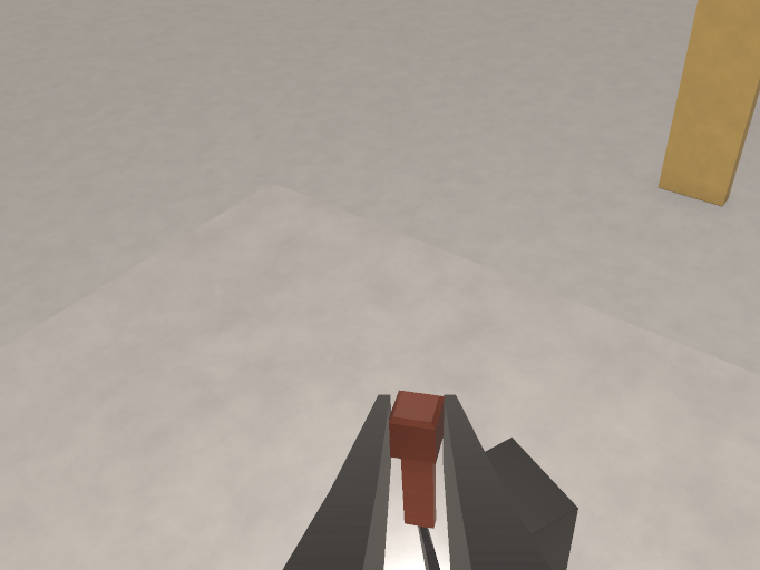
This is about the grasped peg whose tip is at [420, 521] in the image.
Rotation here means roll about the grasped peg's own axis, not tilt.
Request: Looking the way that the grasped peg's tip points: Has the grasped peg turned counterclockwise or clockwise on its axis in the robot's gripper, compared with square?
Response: clockwise
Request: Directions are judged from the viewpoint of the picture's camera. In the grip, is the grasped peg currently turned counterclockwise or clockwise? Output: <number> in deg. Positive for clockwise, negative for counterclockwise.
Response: 13
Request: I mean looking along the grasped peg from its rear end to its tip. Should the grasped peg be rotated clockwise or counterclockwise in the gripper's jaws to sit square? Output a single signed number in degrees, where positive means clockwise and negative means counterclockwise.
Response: -13
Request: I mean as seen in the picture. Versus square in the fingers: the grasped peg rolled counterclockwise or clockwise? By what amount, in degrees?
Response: clockwise, 13°
